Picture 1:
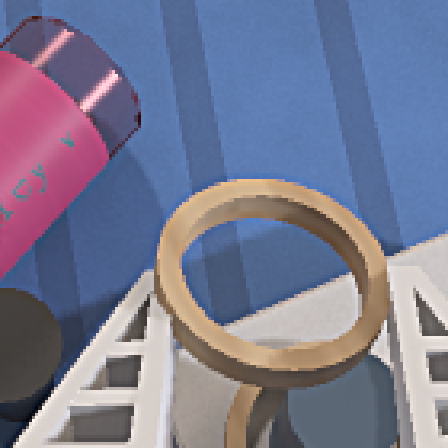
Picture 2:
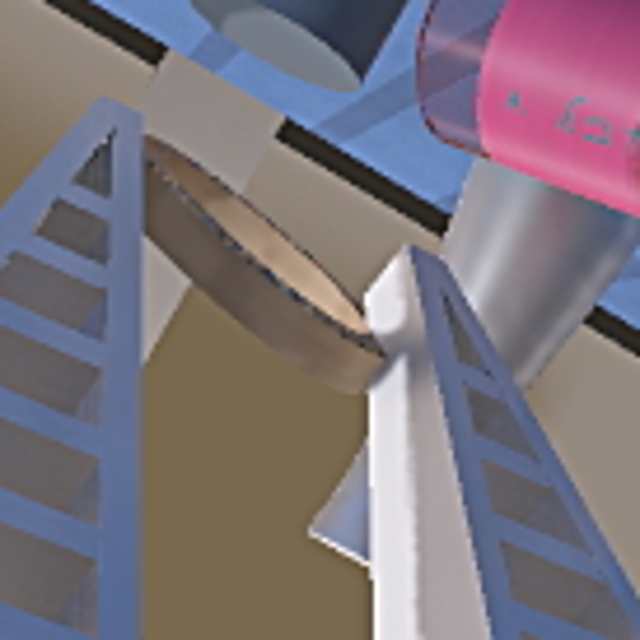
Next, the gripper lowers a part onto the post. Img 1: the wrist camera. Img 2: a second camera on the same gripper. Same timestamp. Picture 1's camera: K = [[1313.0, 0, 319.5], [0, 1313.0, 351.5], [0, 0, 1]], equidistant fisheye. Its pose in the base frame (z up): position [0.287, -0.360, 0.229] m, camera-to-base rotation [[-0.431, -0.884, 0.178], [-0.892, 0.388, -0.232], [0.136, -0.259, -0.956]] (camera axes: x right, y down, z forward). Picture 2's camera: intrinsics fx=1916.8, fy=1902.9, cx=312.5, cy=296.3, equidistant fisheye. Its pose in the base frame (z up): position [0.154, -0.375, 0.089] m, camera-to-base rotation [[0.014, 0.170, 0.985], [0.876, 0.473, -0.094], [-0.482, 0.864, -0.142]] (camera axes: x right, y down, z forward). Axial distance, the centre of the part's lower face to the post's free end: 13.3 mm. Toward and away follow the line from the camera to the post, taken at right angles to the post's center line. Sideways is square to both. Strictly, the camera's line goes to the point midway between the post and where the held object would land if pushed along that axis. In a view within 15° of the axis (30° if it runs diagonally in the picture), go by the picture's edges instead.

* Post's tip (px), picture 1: (347, 405)
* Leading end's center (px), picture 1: (269, 291)
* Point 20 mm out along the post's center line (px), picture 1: (371, 371)
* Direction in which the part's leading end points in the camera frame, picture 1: [-0.23, 0.55, 0.80]
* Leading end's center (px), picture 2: (266, 242)
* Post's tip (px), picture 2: (272, 40)
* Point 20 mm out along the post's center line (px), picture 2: (157, 237)
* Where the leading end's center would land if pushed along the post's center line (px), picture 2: (334, 121)
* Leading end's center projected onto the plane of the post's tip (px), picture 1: (259, 319)

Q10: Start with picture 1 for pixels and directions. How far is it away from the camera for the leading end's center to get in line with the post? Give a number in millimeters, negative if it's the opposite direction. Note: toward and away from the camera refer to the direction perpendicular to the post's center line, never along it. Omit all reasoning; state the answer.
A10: -6

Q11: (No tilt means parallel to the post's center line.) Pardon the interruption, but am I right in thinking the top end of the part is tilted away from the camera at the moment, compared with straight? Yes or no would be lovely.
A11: Yes

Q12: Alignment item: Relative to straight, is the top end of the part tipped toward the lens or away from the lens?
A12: The top end is tipped 20° away from the lens.

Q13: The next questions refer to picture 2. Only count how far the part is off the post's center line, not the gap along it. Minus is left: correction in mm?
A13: -9 mm

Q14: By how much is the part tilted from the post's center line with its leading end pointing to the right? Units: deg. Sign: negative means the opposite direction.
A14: 11

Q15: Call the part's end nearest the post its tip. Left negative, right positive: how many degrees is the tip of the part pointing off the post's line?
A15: 11°
